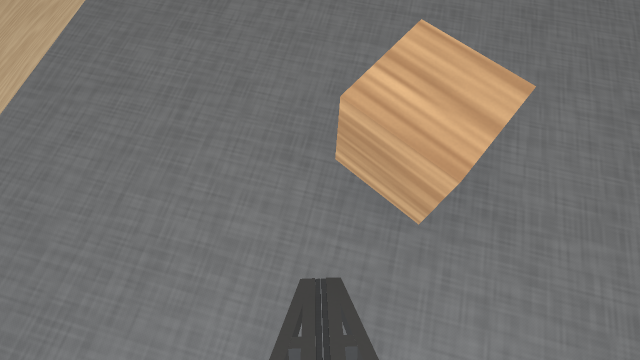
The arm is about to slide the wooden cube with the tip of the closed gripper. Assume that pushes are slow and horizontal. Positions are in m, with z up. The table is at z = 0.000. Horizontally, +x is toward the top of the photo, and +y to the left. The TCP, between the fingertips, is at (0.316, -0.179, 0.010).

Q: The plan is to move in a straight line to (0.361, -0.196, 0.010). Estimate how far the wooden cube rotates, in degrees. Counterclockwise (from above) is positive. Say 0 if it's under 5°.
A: -14

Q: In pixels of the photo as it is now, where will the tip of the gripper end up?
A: (368, 152)

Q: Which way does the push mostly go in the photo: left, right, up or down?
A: up

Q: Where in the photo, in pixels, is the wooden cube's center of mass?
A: (419, 128)

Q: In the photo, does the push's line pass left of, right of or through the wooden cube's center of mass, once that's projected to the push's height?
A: Left of it
